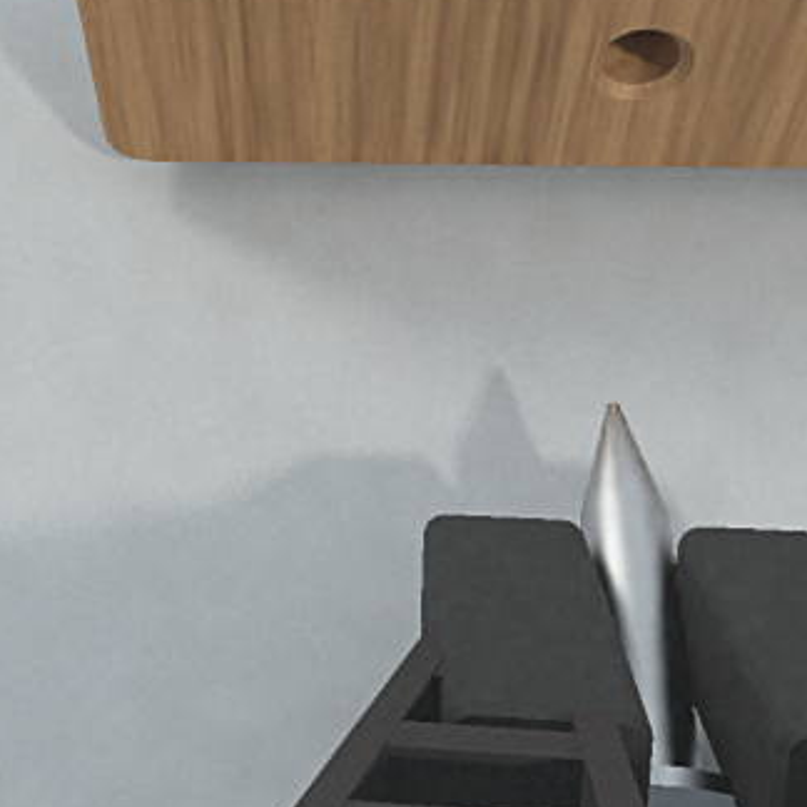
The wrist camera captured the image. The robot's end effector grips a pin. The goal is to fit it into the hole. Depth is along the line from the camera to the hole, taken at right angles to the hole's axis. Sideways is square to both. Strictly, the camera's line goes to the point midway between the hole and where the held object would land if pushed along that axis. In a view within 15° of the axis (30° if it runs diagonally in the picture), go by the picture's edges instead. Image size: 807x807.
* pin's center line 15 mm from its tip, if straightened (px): (640, 613)
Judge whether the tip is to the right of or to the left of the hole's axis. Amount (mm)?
5.6 mm left
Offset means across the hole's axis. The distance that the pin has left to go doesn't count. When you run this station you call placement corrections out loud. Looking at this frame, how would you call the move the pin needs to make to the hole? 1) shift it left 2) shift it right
2
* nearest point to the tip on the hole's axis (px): (694, 361)
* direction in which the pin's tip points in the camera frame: [0.12, -0.78, 0.61]
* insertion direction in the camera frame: [0.10, -0.78, 0.62]
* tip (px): (613, 405)
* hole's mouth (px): (641, 65)
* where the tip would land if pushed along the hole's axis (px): (575, 117)
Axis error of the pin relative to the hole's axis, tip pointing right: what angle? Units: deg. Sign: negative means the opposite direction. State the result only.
+1
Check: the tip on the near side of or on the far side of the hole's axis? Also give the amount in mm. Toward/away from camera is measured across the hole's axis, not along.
4.8 mm to the far side
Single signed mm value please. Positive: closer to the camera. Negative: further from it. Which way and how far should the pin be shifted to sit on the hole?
4.8
